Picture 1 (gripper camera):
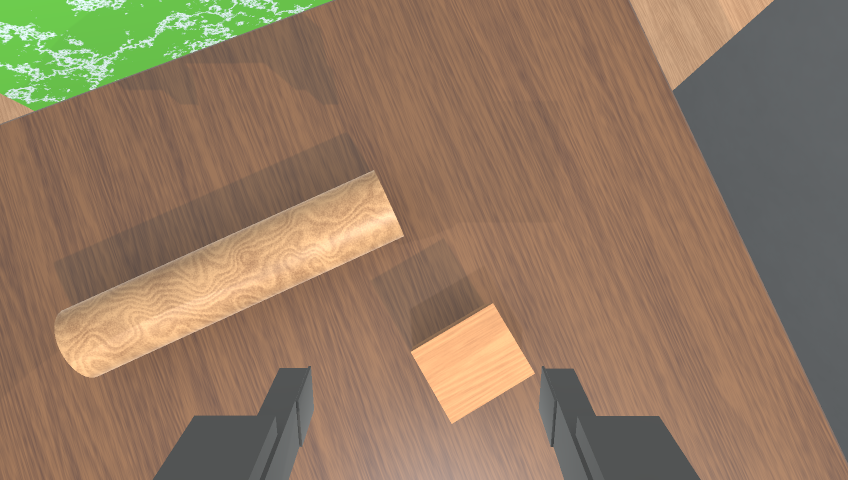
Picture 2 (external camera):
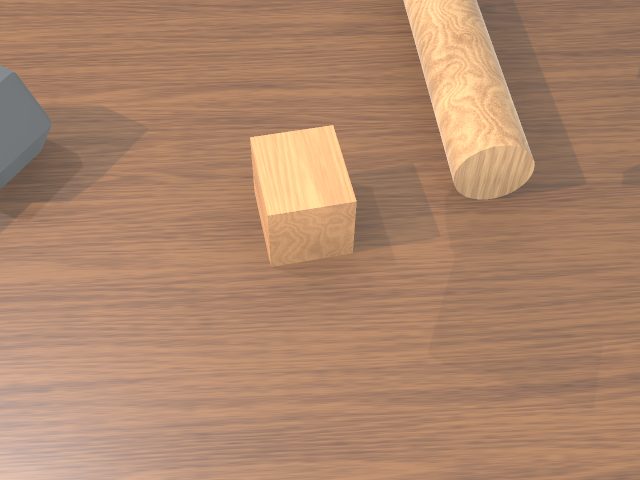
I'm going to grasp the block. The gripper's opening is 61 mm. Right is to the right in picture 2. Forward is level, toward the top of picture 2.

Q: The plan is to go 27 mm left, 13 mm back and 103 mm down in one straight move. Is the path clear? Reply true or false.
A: true
